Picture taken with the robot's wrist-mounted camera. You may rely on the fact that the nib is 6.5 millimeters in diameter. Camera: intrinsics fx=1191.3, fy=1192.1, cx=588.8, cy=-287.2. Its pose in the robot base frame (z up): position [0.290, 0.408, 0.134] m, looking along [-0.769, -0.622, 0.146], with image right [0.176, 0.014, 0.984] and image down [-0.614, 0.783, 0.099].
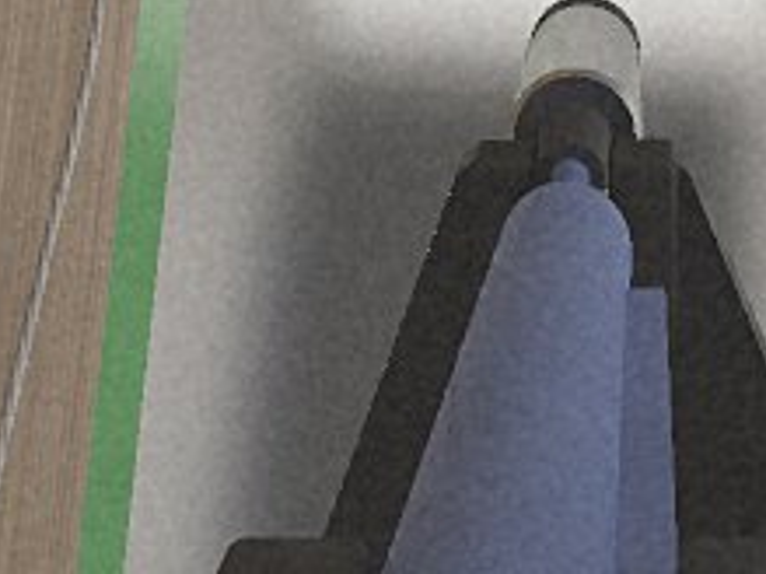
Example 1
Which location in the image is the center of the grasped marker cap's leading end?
[565, 247]
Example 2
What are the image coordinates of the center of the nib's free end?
[566, 211]
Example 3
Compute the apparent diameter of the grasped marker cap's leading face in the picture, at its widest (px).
136 px
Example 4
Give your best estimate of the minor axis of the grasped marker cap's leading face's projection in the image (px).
129 px
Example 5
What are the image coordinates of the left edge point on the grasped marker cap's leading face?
[501, 239]
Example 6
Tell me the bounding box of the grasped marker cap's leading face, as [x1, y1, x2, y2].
[501, 181, 630, 315]
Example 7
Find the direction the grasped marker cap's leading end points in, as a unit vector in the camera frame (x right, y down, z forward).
[0.05, 0.10, 0.99]
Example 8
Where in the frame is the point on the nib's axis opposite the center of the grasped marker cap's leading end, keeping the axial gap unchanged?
[562, 247]
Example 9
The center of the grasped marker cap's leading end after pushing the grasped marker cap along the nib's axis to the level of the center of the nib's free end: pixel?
[569, 211]
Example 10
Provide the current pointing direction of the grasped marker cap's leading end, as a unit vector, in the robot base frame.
[-0.82, -0.54, 0.20]
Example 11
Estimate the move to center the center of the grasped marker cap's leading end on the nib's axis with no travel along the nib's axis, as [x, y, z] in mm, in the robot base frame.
[0.0, 0.0, -0.2]
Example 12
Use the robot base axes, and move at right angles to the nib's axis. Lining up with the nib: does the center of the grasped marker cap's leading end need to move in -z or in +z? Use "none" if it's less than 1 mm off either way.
none
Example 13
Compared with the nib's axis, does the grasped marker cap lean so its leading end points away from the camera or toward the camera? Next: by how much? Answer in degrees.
away, 5°
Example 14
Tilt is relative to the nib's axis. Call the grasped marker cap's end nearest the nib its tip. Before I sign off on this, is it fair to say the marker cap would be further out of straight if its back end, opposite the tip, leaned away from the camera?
No
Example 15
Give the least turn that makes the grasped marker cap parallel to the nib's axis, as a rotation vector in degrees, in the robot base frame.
[2, -1, 5]
